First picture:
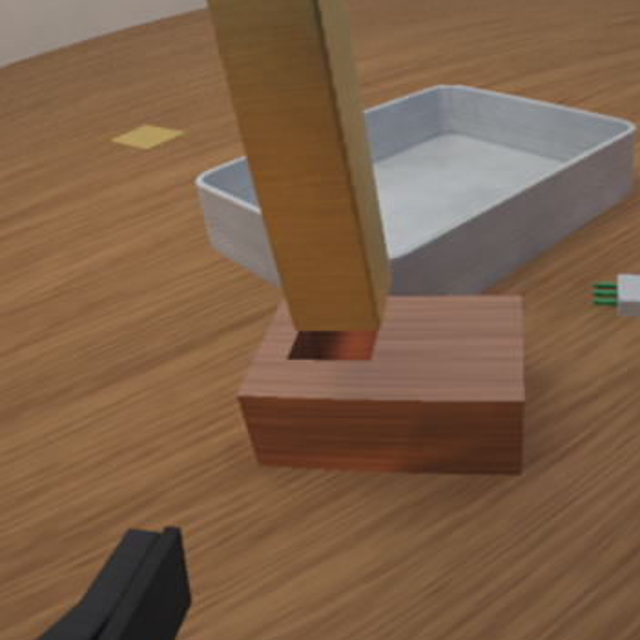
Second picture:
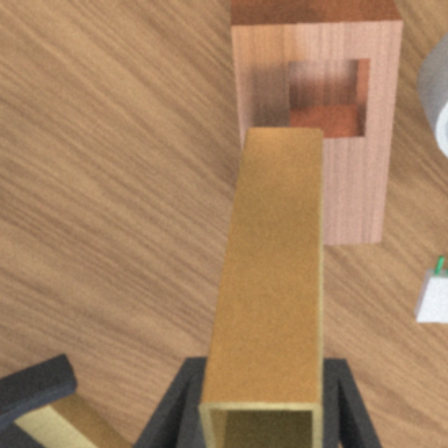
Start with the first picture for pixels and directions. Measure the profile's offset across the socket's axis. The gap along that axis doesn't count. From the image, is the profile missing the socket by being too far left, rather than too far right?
No

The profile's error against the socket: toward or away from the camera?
Toward

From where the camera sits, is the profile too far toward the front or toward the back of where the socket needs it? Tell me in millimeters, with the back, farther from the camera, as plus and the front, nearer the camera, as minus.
-15.0 mm

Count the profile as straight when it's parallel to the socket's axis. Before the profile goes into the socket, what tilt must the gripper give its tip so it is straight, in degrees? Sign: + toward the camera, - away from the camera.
+5°

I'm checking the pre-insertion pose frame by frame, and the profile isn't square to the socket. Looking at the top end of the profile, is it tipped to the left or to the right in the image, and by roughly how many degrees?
To the left, about 3°

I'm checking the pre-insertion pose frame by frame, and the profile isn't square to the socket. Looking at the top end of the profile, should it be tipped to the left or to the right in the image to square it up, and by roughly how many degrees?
To the right, about 3°

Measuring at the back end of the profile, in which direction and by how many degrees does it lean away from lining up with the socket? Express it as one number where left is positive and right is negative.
+3°
